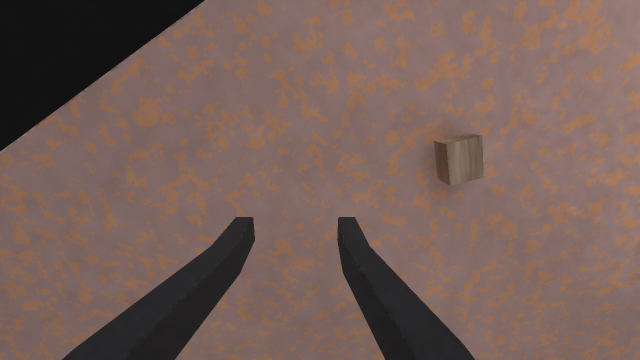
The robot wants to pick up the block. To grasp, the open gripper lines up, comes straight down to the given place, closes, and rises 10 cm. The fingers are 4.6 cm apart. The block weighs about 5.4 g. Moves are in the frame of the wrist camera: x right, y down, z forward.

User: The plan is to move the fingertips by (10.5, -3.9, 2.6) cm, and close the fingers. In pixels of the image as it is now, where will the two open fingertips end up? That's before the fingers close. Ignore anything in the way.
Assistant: (423, 162) and (491, 162)

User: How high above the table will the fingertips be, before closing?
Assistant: 0.6 cm

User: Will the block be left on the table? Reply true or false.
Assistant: false

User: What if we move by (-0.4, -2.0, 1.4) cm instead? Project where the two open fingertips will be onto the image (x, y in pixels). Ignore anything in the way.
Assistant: (253, 191) and (328, 191)

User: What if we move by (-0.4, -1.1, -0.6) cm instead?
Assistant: (242, 211) and (330, 211)

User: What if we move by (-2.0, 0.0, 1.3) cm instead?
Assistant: (227, 224) and (303, 224)

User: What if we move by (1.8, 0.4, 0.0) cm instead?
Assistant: (286, 236) and (369, 236)
